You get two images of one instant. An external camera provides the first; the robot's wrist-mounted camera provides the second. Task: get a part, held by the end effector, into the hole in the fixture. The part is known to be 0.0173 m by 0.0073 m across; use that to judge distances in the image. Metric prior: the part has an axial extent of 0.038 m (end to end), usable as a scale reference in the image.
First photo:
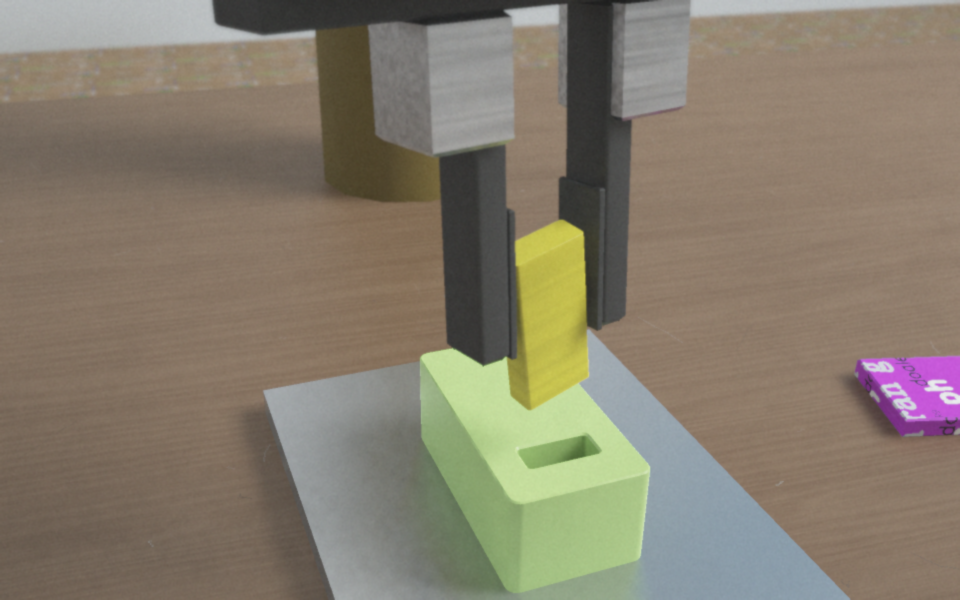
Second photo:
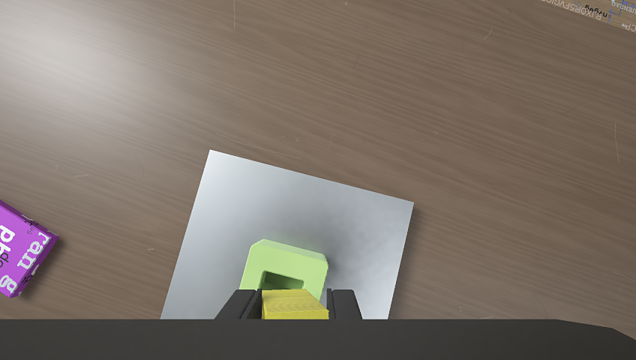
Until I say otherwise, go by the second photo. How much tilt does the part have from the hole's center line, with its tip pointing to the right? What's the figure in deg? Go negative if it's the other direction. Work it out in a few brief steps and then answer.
Tip at (283, 299)
30 mm back along its center line: (294, 318)
If it were straight, that would be at (276, 325)
The difference has a component of 18.0 px to the right
At about 3.51 px/mm, that's 18.0 / 3.51 = 5.1 mm
Its rear end leans asin(5.1 / 30) = 10° that way, so its tip points to the left
Answer: -10
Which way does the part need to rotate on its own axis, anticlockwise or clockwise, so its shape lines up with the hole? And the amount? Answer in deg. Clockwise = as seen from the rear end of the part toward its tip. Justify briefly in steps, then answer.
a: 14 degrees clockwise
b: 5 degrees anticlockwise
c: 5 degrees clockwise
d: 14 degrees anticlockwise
Across its tip, its midline runs from (260, 300) to (306, 298)
Matched to the hole, that would run from (261, 294) to (306, 304)
So it's rolled about 14° anticlockwise
Answer: a
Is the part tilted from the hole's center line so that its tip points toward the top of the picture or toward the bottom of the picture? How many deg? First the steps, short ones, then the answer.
Tip at (283, 299)
30 mm back along its center line: (294, 318)
If it were straight, that would be at (276, 325)
The difference has a component of 6.4 px toward the top of the picture
At about 3.63 px/mm, that's 6.4 / 3.63 = 1.8 mm
Its rear end leans asin(1.8 / 30) = 3° that way, so its tip points toward the bottom of the picture
Answer: down, 3 degrees
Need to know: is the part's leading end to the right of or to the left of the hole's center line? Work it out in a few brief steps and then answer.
Tip at (283, 299), hole at (281, 285)
Gap along the axis ≈ 17.4 mm
Pushed straight in, it lands at (286, 289)
Its miss has a component of 4.9 px to the right
Scale that way ≈ 2.38 px/mm
Offset = 4.9 / 2.38 = 2.1 mm
Answer: right
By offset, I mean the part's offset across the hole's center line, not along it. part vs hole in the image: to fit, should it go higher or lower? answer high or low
high
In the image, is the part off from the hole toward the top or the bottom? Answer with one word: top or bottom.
bottom
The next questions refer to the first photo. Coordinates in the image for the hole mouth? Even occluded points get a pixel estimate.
(558, 450)
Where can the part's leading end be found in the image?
(549, 385)
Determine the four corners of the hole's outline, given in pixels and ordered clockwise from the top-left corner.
(515, 448), (585, 432), (601, 451), (529, 468)
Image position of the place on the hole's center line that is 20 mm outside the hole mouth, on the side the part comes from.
(562, 375)
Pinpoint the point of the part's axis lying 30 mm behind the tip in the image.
(541, 274)
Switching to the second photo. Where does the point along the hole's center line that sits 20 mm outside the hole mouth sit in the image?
(277, 296)
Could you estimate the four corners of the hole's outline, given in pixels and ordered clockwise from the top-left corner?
(263, 270), (304, 281), (300, 300), (258, 289)
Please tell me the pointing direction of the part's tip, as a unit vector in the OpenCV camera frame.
[-0.20, 0.16, 0.97]
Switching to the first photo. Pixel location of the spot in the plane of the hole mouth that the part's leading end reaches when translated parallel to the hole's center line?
(546, 449)
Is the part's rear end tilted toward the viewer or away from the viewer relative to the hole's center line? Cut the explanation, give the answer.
toward
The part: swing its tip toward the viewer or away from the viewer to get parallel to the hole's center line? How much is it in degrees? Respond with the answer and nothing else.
toward, 9 degrees
